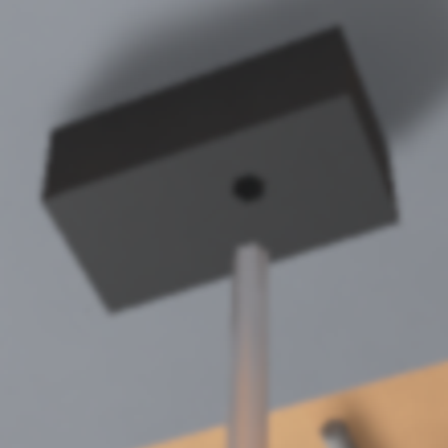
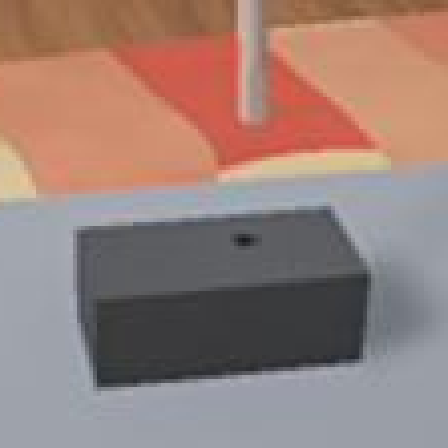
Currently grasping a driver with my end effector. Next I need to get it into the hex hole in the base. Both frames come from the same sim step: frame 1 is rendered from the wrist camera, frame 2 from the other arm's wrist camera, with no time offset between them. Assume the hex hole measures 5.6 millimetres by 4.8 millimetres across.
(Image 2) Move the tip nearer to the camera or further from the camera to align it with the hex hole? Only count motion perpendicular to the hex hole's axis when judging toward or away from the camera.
nearer

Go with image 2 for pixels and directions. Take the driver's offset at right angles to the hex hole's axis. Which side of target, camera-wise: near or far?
Far.

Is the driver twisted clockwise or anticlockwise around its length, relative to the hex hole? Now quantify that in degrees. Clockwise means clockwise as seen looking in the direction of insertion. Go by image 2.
Unclear from this view: somewhere between 14° clockwise and 20° anticlockwise. A closer look or another angle would help.
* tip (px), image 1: [251, 257]
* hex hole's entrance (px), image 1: [248, 188]
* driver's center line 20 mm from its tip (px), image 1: [249, 352]
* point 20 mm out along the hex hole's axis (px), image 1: [251, 273]
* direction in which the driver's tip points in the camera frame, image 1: [0.06, -0.67, 0.74]
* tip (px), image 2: [254, 118]
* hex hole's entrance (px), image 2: [246, 240]
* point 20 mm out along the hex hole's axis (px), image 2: [250, 141]
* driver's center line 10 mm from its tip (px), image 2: [254, 66]
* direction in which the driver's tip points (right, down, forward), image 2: [0.11, 0.87, 0.48]
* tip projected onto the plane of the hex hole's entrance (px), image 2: [250, 227]
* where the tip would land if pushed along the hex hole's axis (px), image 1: [249, 162]
